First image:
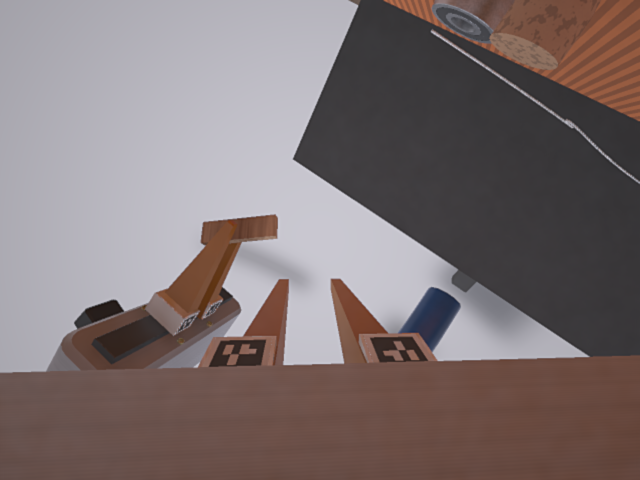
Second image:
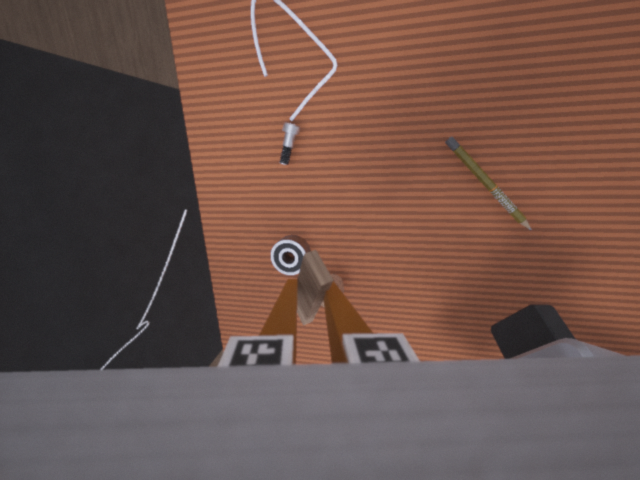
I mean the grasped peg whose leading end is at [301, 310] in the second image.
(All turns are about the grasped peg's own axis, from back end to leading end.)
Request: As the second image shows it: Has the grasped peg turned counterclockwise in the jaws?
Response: yes
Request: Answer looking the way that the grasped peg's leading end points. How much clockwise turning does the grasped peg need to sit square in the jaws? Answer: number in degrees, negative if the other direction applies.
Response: 26
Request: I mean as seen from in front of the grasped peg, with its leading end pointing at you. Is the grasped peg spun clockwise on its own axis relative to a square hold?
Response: yes
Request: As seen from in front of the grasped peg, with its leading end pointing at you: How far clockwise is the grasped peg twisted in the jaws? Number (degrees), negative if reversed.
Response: 26
